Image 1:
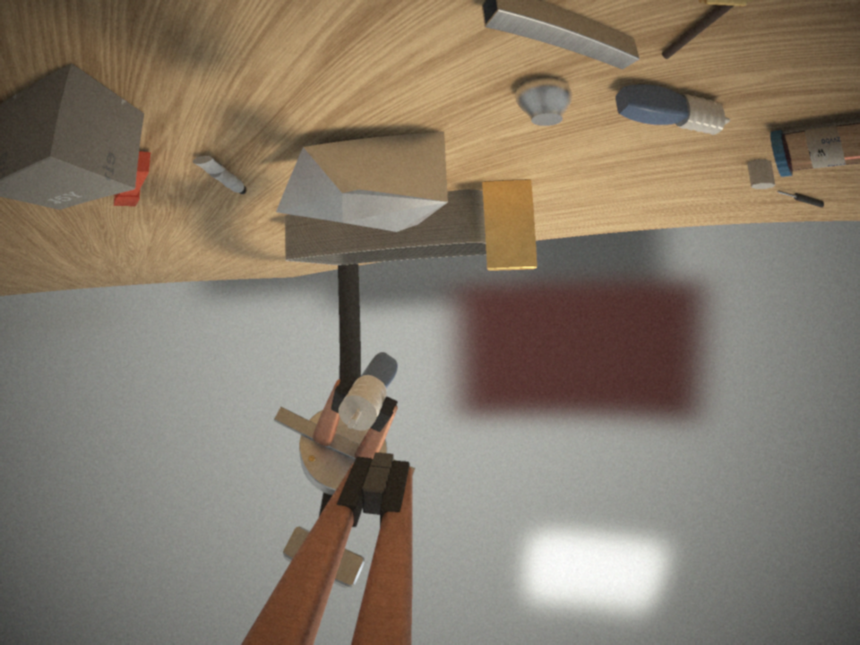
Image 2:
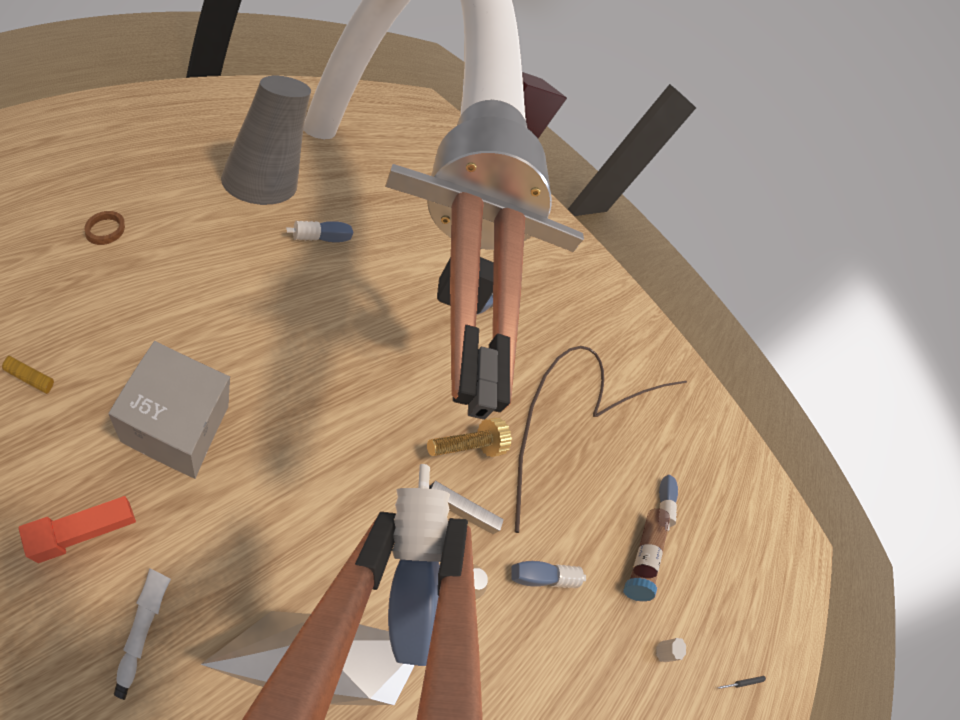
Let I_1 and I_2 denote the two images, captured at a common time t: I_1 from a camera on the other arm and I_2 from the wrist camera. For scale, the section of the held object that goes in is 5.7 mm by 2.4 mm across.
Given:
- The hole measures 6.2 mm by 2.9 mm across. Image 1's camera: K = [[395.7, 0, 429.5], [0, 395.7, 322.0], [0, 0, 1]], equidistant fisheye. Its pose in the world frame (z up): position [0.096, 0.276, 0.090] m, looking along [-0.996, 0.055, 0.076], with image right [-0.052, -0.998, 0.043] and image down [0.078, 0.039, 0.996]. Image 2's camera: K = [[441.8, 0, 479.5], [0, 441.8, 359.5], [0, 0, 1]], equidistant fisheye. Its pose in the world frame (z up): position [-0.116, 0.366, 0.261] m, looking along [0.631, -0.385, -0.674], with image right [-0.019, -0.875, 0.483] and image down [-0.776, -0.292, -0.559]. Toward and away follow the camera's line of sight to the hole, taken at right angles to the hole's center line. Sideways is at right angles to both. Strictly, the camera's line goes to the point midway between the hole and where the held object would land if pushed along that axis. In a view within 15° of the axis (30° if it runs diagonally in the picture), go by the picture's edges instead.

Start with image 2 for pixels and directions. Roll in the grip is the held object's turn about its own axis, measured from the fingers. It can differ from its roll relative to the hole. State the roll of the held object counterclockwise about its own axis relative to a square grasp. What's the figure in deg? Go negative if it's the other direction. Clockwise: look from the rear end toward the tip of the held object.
9
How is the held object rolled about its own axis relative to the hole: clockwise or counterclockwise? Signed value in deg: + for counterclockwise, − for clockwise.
32
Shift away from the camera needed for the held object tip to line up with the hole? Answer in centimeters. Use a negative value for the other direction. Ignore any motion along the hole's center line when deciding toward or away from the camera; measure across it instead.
0.1
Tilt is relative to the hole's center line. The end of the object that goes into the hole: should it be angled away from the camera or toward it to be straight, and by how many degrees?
Away from the camera, 8°
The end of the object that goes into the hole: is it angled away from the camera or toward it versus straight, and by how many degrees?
Toward the camera, 8°
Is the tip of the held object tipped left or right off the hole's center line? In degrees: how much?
Left, 1 deg
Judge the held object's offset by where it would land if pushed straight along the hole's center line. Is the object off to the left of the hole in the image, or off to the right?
It's off to the left.
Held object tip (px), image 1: (351, 423)
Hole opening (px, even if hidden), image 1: (384, 464)
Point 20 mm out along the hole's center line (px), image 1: (391, 438)
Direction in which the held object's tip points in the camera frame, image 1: [-0.12, 0.31, -0.94]
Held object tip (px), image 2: (424, 465)
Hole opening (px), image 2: (481, 412)
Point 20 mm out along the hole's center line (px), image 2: (479, 468)
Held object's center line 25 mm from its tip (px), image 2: (420, 544)
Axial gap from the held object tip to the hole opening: 2.1 cm
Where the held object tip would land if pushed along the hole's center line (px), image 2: (430, 408)
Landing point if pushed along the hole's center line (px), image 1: (338, 448)
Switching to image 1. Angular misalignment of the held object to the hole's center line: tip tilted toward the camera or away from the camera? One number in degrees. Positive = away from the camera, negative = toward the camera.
8
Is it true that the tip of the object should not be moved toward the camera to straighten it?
No
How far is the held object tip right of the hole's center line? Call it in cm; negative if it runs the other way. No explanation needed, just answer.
-1.7
